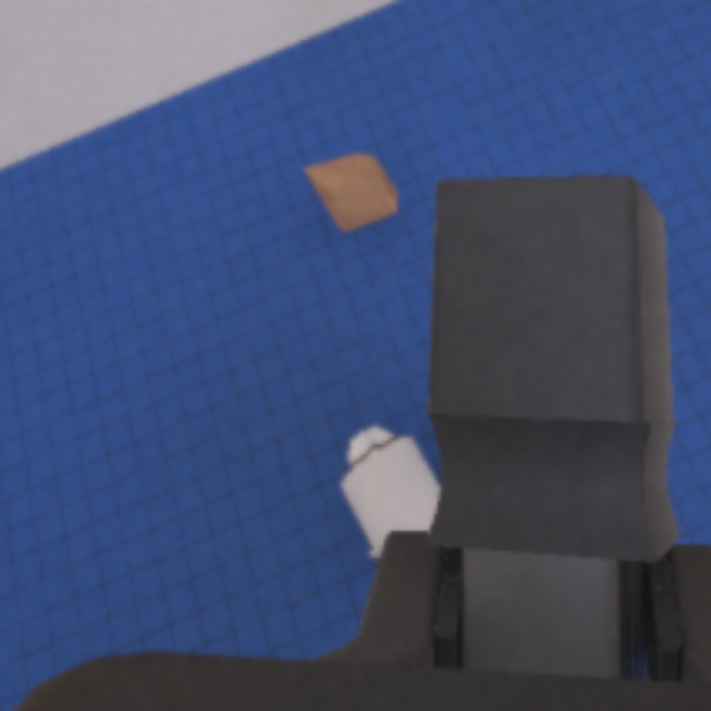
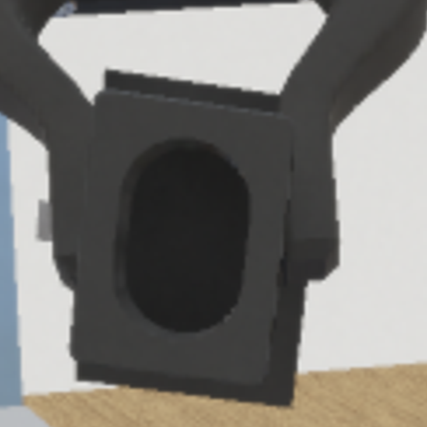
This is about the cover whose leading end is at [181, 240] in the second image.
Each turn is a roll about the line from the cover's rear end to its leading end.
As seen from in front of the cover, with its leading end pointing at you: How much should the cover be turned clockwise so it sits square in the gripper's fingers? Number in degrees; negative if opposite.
-11
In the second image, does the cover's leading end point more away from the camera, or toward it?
toward
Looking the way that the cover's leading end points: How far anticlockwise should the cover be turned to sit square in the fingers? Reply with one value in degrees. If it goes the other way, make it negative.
-11
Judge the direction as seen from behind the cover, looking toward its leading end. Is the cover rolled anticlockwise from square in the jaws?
yes
